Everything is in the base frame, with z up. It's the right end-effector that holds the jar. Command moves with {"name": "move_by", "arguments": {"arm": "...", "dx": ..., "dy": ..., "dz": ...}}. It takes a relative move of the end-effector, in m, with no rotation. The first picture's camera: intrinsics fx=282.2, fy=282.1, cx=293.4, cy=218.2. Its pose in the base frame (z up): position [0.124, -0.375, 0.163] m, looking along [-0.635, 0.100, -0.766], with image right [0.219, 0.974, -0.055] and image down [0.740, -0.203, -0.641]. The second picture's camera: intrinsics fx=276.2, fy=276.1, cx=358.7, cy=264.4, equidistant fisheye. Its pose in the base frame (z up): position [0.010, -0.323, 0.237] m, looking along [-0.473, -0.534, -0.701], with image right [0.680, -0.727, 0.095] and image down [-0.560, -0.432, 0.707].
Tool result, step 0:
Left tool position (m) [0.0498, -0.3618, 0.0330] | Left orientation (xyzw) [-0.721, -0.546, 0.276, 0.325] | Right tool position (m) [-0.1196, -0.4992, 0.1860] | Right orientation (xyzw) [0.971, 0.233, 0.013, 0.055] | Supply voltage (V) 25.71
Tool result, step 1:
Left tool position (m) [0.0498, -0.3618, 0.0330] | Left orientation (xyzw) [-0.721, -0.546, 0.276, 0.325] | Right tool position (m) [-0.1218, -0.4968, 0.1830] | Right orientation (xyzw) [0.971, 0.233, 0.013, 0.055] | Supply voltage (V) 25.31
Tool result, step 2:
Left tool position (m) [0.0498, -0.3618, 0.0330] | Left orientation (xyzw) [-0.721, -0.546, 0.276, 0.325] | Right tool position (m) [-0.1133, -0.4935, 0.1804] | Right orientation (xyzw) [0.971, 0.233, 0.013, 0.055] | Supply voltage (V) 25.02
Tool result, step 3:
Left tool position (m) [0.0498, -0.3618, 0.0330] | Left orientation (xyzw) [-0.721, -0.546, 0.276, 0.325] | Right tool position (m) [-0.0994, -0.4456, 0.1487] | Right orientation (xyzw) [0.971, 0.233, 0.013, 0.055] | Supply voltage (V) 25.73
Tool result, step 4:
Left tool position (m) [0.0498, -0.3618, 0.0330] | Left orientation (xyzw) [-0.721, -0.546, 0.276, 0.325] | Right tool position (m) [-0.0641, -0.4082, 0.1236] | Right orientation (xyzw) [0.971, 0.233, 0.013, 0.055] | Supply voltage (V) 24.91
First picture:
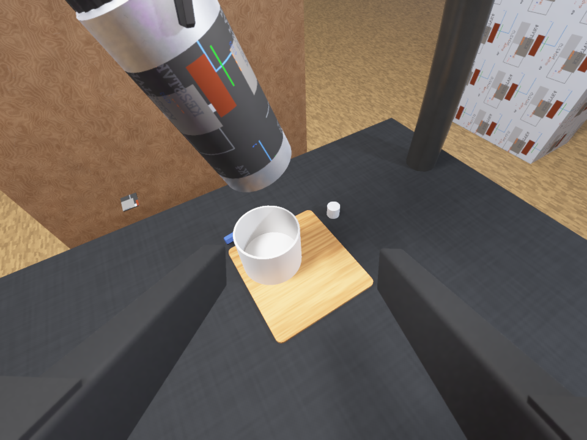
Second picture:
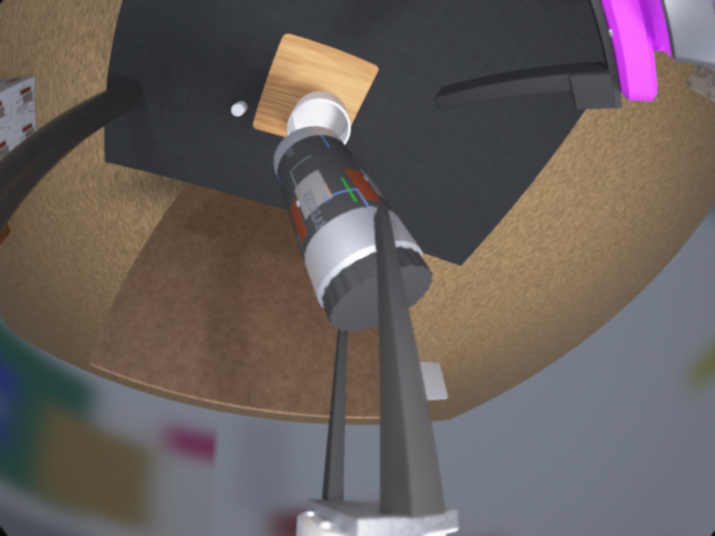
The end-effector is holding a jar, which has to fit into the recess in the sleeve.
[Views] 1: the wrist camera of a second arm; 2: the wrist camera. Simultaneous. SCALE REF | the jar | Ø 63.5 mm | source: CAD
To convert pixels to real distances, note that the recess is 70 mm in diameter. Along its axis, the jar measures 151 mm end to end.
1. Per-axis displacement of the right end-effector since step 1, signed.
[0.0577, 0.0886, -0.0594]
